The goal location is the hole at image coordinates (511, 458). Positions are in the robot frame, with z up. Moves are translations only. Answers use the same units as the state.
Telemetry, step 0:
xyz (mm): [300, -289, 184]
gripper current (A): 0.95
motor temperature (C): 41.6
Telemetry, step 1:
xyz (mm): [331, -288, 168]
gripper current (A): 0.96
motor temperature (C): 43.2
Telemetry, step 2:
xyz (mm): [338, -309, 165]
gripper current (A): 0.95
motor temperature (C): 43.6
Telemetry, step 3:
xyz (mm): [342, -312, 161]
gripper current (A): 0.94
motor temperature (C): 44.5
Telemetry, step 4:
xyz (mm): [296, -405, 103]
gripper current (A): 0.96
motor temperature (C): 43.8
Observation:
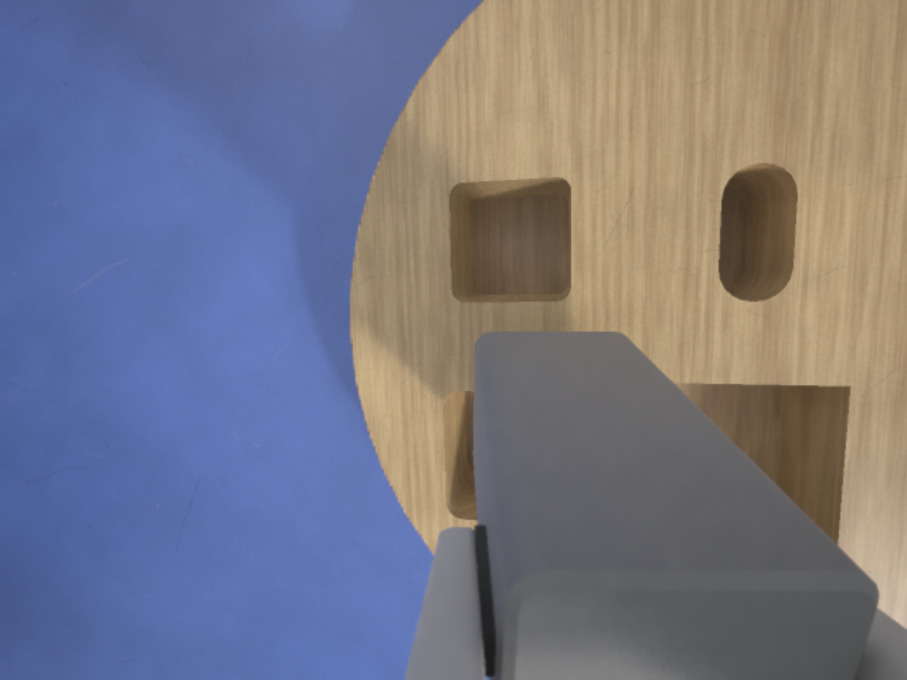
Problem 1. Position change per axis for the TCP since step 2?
[-42, -96, -62]
